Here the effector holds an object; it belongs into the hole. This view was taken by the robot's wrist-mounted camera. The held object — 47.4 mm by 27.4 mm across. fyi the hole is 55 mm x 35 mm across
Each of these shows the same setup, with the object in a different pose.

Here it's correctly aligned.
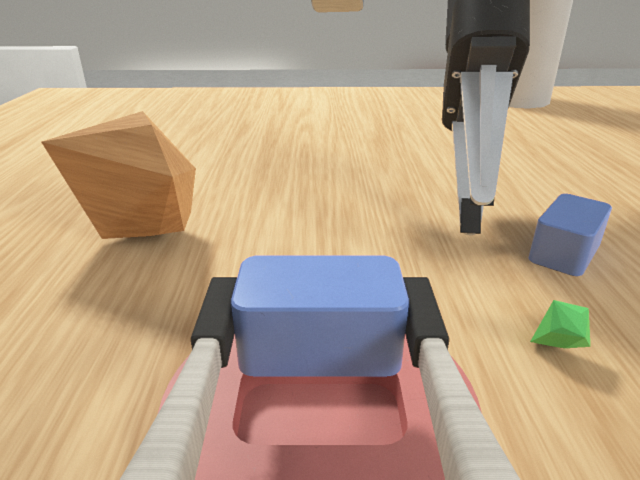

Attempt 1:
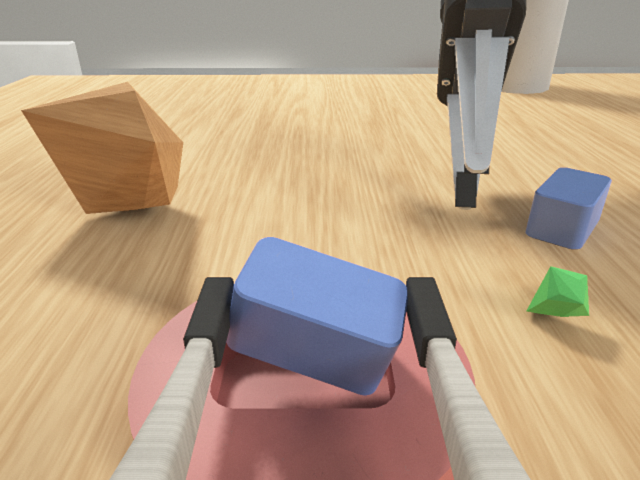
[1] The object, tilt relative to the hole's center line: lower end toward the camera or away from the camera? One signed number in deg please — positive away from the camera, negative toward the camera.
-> 11.2
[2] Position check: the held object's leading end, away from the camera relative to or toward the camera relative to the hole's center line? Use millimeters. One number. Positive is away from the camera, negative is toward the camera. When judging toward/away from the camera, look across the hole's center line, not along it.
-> 3
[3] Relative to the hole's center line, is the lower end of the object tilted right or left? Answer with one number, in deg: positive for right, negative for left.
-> -12.2
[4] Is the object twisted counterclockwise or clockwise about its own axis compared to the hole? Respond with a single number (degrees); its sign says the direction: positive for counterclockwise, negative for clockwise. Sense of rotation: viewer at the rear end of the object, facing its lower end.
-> -12.7
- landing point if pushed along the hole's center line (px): (308, 356)
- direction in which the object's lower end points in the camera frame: [-0.22, 0.75, 0.63]

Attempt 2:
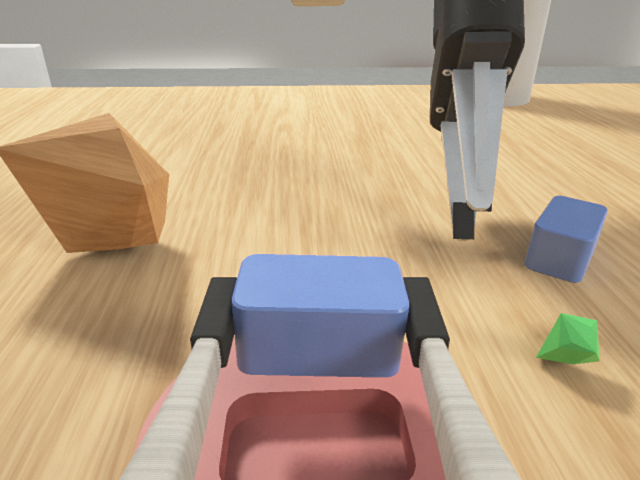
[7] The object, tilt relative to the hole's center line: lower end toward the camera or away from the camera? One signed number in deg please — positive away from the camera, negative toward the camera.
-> 0.4
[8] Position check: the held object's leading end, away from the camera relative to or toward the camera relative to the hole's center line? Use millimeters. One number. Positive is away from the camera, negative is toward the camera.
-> 18
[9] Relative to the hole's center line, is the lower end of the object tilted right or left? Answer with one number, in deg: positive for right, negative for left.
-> -1.2
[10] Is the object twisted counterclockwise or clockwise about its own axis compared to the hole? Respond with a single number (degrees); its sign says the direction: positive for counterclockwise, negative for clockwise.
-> -3.1
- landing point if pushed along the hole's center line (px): (318, 390)
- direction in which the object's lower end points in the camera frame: [-0.03, 0.87, 0.50]

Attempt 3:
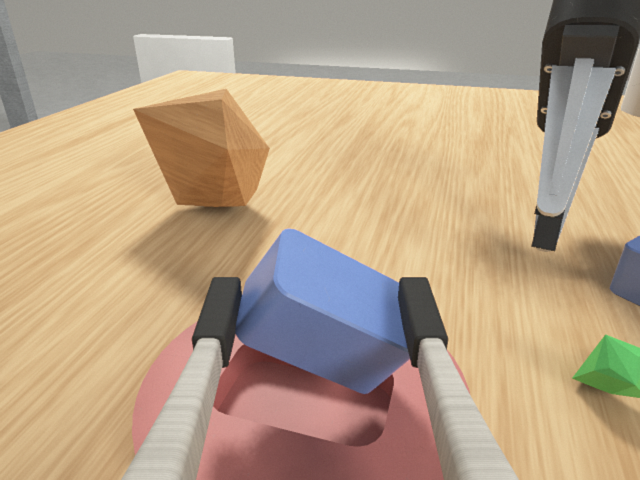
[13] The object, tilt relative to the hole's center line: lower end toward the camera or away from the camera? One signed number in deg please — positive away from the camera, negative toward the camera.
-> 12.0
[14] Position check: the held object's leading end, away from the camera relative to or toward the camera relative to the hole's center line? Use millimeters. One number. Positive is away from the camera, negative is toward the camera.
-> 4
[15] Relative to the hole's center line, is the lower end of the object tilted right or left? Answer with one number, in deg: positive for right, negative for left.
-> -31.4
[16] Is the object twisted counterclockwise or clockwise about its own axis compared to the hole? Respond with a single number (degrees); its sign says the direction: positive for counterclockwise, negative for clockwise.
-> 16.7
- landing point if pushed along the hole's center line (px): (308, 375)
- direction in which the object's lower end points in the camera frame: [-0.53, 0.65, 0.55]

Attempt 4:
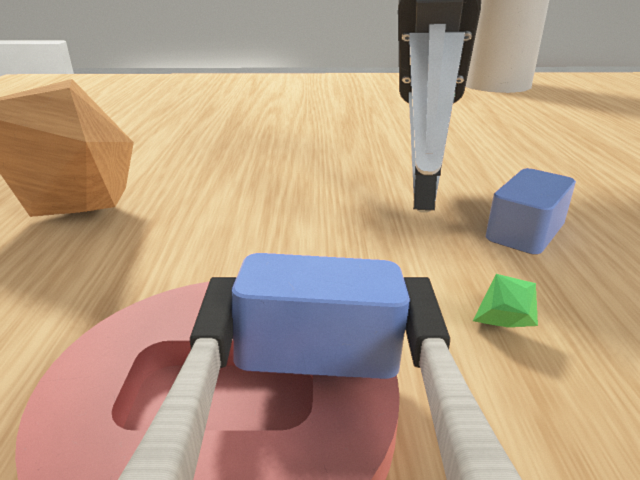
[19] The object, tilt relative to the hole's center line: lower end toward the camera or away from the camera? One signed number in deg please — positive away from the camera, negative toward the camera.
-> -5.7
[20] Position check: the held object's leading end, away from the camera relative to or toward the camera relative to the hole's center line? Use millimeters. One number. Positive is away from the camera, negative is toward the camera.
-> 5
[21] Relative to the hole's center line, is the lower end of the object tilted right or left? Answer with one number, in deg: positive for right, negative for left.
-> -3.8
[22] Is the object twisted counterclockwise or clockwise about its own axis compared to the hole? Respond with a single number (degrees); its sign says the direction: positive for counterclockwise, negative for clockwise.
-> -1.6
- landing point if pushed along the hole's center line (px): (317, 359)
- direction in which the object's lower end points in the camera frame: [-0.05, 0.92, 0.39]

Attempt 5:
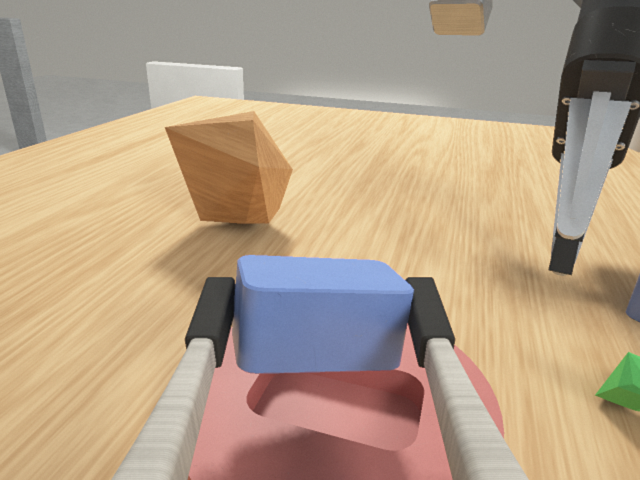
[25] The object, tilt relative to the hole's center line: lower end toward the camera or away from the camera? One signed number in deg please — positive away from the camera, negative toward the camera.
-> -10.8
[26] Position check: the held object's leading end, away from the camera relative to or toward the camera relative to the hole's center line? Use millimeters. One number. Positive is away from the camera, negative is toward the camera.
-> -6
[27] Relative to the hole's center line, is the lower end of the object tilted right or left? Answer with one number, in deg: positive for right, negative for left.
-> -4.7
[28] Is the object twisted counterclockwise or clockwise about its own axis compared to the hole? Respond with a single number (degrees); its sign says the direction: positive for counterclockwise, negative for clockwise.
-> 30.4
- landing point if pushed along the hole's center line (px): (312, 404)
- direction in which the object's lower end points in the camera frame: [-0.12, 0.96, 0.26]

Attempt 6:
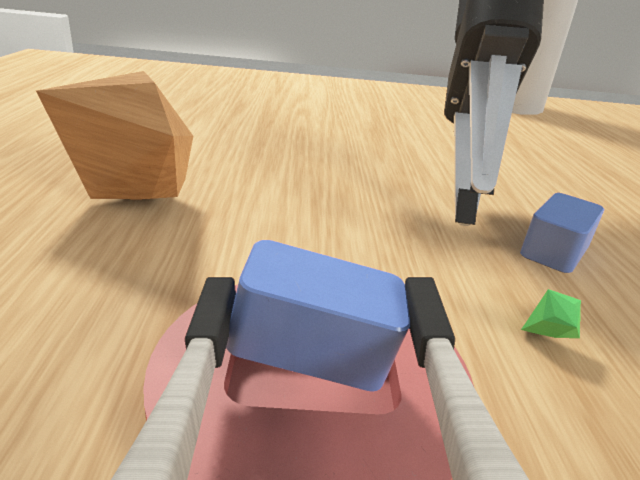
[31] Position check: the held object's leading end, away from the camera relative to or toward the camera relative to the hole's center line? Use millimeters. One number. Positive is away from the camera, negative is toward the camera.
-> -3
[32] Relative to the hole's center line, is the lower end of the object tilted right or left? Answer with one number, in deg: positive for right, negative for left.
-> -9.6
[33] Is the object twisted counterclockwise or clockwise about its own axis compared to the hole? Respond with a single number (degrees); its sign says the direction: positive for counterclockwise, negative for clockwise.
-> -5.2
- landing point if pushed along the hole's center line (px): (304, 373)
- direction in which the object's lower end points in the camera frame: [-0.26, 0.84, 0.48]

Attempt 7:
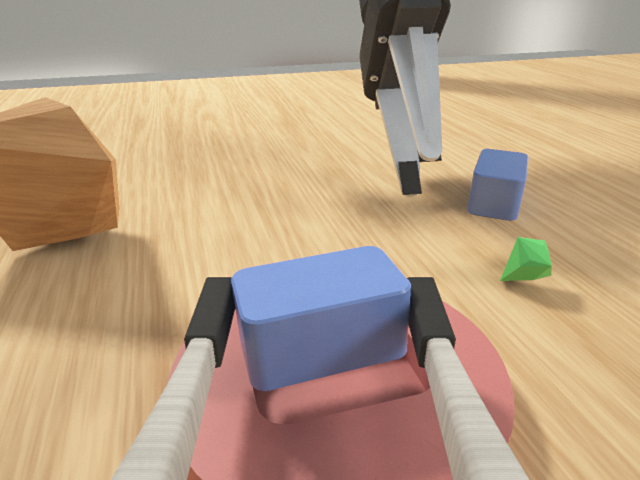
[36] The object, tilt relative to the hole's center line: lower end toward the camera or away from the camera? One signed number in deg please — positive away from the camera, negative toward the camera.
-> -0.7
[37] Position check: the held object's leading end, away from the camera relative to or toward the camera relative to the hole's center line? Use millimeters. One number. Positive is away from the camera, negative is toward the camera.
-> 0
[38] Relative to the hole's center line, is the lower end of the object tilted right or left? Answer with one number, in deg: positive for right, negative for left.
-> 2.2
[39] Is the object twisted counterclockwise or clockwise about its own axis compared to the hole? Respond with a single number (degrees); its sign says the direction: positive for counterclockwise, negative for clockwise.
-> 0.6
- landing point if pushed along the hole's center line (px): (321, 365)
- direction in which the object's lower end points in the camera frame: [0.04, 0.88, 0.48]
